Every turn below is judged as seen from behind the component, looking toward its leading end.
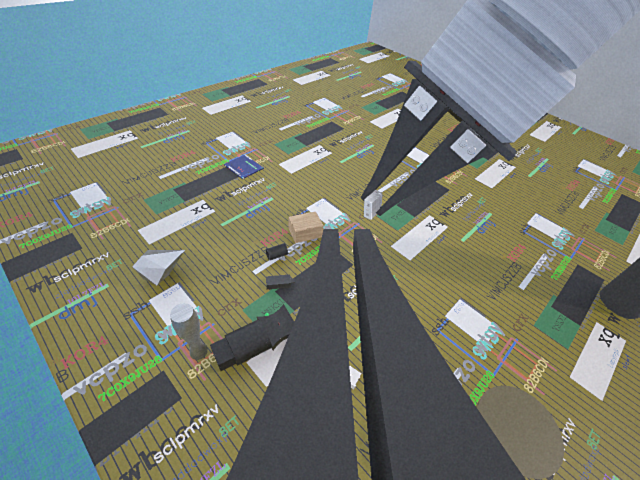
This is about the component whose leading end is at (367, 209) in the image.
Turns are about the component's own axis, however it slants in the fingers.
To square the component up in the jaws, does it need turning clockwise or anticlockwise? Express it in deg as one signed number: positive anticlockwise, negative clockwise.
+27
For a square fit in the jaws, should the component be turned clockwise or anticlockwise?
anticlockwise
